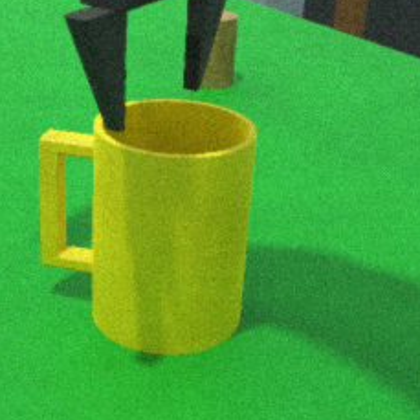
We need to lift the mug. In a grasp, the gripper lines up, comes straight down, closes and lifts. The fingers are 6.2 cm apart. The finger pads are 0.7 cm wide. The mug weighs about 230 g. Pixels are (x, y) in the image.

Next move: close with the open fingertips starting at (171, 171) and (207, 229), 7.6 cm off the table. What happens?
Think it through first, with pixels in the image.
Way in: clear.
The fingers overlap it by 2.6 cm from their tips.
Width at the pads: 0.3 cm
Once gripped, the pads press on it head-on.
Weight: about 230 g
Center of mass: (158, 233), 4.0 cm horizontally from the middle of where it's gripped
The pads can hold that.
Answer: It's held firmly, and lifts cleanly.
